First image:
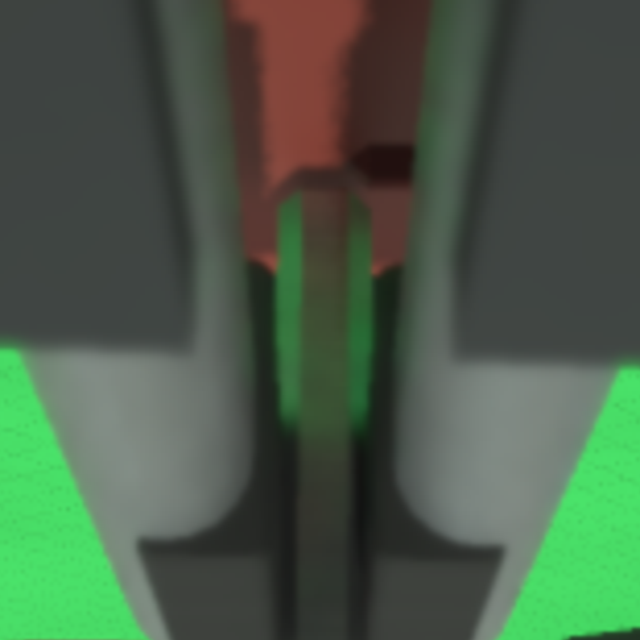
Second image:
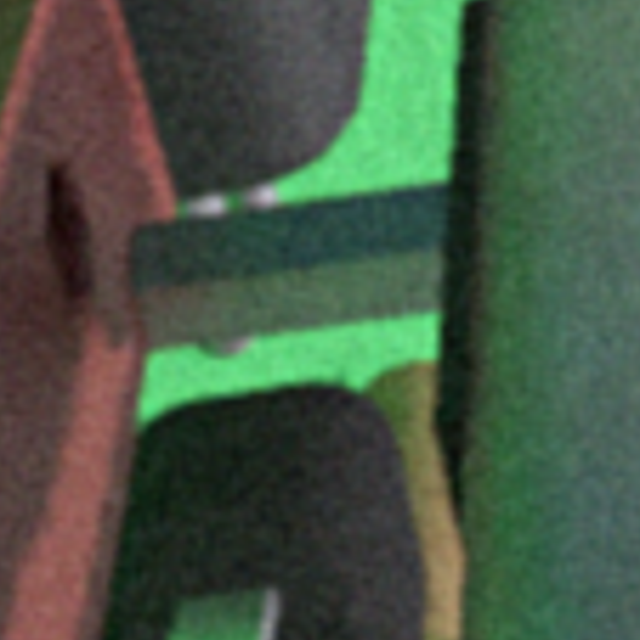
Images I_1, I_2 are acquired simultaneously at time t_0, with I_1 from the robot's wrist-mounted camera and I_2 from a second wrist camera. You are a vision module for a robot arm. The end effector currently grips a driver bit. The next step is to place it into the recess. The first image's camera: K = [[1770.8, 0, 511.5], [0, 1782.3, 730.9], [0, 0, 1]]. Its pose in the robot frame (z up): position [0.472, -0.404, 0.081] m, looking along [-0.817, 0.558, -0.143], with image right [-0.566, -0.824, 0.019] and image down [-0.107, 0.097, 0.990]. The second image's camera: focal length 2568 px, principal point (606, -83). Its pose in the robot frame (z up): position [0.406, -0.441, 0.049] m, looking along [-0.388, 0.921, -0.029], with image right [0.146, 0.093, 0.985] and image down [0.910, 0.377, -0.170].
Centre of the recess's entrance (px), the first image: (396, 167)
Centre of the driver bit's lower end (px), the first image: (325, 203)
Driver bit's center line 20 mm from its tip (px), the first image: (323, 444)
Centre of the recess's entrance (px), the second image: (69, 233)
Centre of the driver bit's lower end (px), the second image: (142, 287)
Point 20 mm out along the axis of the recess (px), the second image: (475, 164)
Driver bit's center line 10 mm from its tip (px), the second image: (337, 259)
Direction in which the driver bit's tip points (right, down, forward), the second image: [-0.99, 0.15, 0.05]
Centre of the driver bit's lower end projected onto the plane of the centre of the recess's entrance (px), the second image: (106, 293)
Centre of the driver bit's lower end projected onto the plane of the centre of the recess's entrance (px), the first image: (325, 180)
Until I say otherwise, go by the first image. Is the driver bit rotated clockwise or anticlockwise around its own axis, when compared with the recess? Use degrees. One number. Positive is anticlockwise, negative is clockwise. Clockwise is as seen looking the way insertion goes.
0.0
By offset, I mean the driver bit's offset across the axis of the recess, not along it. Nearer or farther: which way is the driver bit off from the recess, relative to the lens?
Farther
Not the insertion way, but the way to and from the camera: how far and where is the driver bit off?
2.6 mm too far from the camera
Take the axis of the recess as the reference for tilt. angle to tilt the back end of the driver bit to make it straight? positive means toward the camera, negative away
-1.8°
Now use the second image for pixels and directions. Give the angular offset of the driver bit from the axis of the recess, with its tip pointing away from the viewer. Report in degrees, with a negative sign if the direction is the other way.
1.1
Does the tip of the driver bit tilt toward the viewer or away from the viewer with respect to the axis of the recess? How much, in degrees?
1.1° away
